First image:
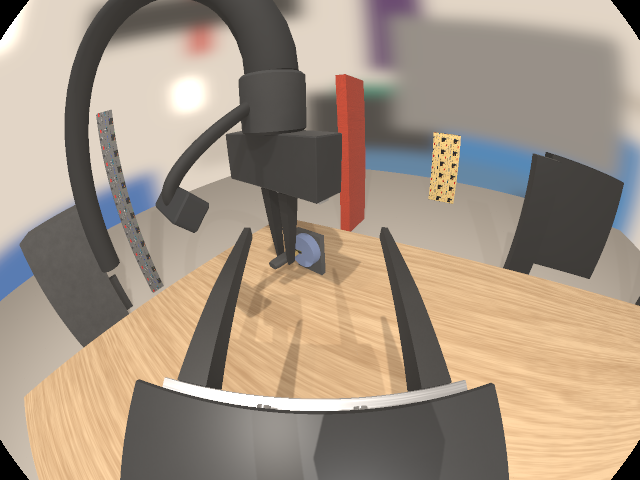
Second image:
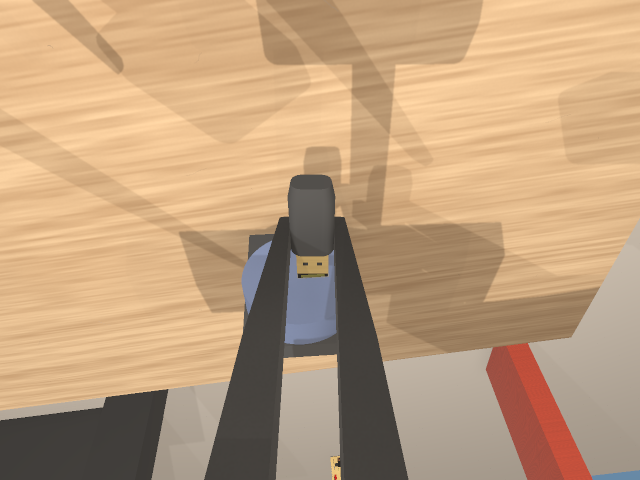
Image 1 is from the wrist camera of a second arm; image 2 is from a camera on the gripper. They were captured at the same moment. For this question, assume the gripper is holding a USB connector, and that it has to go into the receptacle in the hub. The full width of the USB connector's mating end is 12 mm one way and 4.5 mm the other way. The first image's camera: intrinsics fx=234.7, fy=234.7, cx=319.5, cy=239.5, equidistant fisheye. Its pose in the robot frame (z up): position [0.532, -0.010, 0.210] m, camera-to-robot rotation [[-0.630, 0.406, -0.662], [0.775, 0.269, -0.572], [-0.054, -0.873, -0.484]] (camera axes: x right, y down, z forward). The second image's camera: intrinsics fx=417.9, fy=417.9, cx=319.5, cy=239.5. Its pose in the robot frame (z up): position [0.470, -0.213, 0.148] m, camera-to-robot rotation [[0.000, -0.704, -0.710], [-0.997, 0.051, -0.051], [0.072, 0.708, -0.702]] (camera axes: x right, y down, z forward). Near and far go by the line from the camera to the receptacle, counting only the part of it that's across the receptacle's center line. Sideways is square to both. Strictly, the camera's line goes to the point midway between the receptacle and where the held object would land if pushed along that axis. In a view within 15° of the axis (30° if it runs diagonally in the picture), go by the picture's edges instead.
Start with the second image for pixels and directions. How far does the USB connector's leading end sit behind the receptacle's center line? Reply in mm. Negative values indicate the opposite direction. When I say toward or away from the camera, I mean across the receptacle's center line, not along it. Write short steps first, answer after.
The second image: tip at (312, 269), receptacle at (312, 272)
The first image: tip at (295, 251), receptacle at (298, 251)
Let g be the gap along the axis, d the offset away from the second image's camera, and s the offset to the right in the second image
s ≈ 0.0 mm
In the second image it looks 1.3 mm out along the axis: 0.65 g + 0.76 d = 1.3
In the first image it looks -2.6 mm across the axis (down is positive): 0.74 d - 0.67 s = -2.6
Solving: g = 6.1 mm, d = -3.5 mm
Answer: -3.5

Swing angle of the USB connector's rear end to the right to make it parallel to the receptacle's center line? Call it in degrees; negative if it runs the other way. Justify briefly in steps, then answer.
Tip at (312, 269)
30 mm back along its center line: (311, 211)
If it were straight, that would be at (311, 211)
The difference has a component of 0.0 px to the left
At about 2.96 px/mm, that's 0.0 / 2.96 = 0.0 mm
Its rear end leans asin(0.0 / 30) = 0° that way
Answer: 0

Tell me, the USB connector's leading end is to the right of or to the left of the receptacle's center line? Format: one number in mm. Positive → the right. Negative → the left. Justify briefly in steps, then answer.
Tip at (312, 269), receptacle at (312, 272)
Gap along the axis ≈ 6.1 mm
Pushed straight in, it lands at (312, 279)
Its miss has a component of 0.1 px to the right
Scale that way ≈ 2.48 px/mm
Offset = 0.1 / 2.48 = 0.0 mm
Answer: 0.0
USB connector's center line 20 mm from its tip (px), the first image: (284, 257)
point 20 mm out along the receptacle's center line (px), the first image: (288, 258)
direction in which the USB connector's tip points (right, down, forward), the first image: [0.63, -0.41, 0.66]
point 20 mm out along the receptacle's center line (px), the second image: (312, 237)
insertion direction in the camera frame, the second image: [0.00, 0.70, 0.71]
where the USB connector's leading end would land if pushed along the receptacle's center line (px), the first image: (298, 249)
